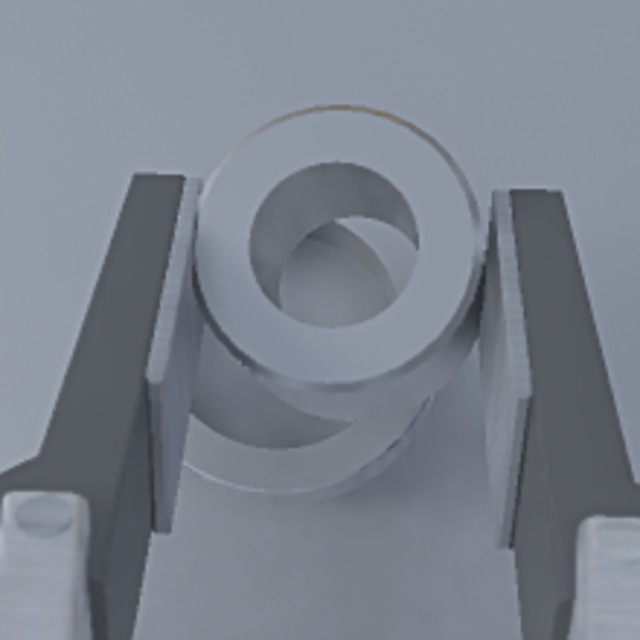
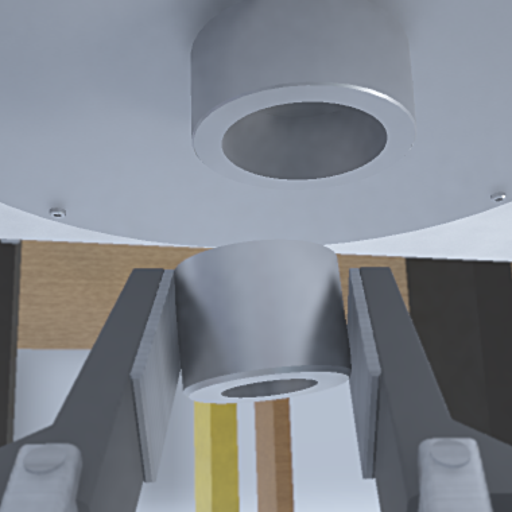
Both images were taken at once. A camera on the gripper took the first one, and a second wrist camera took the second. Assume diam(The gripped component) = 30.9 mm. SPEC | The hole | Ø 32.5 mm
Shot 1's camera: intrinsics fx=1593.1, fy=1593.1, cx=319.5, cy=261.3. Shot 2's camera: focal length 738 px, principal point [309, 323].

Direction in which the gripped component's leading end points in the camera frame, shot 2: [-0.13, -0.96, 0.23]
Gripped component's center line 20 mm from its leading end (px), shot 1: [336, 250]
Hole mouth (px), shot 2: [304, 145]
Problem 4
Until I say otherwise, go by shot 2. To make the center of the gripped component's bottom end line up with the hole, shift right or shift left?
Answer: Right
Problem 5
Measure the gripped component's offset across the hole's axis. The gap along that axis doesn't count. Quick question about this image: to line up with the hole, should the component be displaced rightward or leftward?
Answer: It should be displaced rightward.
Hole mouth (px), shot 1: [279, 327]
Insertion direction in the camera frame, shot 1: [0.04, 0.23, 0.97]
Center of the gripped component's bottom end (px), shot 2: [255, 269]
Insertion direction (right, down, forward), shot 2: [-0.05, -0.97, 0.23]
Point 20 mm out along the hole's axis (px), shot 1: [269, 295]
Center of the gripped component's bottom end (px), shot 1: [354, 289]
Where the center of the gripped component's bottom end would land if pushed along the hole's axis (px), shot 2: [251, 146]
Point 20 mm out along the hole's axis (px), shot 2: [309, 241]
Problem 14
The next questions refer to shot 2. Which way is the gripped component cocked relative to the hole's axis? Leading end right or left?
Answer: Left
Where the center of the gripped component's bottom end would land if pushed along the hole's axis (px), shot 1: [357, 330]
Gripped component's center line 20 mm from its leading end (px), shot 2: [267, 373]
